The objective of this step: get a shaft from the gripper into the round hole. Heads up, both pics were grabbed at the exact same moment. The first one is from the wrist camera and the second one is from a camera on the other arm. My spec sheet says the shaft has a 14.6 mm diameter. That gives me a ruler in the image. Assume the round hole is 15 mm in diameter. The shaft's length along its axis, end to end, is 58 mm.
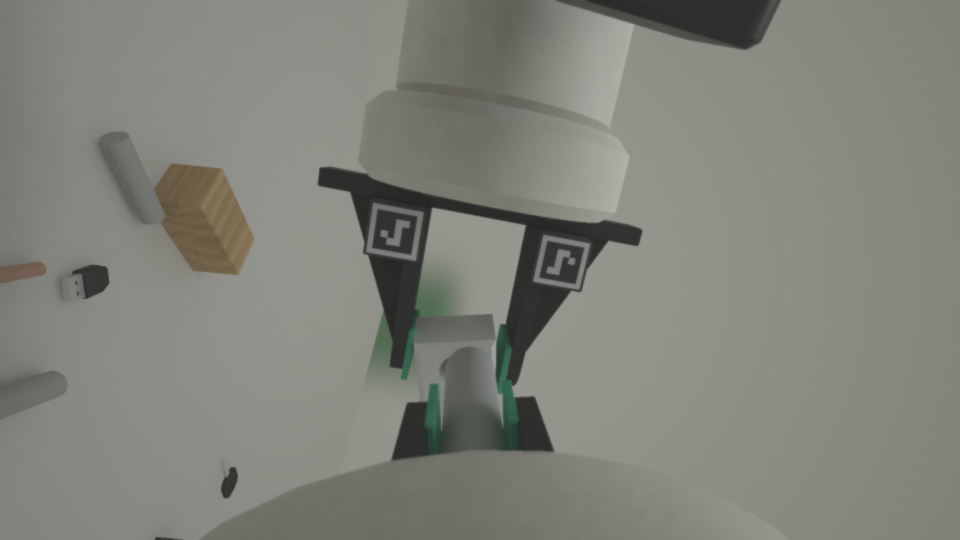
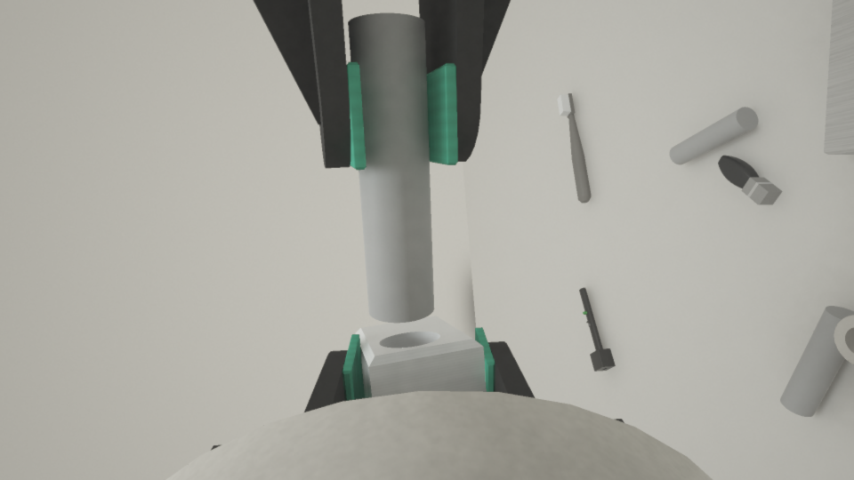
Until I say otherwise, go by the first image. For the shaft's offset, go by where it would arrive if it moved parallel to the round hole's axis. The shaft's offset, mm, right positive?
3 mm

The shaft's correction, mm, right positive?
-3 mm

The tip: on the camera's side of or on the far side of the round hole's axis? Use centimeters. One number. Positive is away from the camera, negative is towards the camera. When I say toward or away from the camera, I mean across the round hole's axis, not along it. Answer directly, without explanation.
-0.9

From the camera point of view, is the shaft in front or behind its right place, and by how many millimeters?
In front, 9 mm

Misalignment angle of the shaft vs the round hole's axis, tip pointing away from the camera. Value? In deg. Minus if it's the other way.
13

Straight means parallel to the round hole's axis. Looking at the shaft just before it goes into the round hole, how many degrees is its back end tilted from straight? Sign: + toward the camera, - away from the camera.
+13°

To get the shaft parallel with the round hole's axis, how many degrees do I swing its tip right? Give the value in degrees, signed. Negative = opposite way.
-1
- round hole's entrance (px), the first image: [461, 372]
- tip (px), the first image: [470, 368]
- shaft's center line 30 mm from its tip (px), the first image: [472, 425]
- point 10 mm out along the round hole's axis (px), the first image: [462, 393]
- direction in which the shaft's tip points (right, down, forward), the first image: [-0.05, -0.27, 0.96]
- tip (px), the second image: [401, 309]
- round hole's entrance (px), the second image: [409, 339]
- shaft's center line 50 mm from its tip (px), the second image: [389, 70]
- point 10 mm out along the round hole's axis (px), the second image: [405, 298]
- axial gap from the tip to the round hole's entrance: 0.9 cm
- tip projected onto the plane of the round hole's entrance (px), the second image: [406, 349]
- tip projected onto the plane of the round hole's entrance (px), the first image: [469, 349]

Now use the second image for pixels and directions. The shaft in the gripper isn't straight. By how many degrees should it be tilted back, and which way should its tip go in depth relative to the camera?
13°, tip toward the camera

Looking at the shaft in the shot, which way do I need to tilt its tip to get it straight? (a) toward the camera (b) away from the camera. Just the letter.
a

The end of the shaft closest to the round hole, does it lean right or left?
It leans left.

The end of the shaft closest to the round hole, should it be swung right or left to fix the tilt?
It should be swung right.
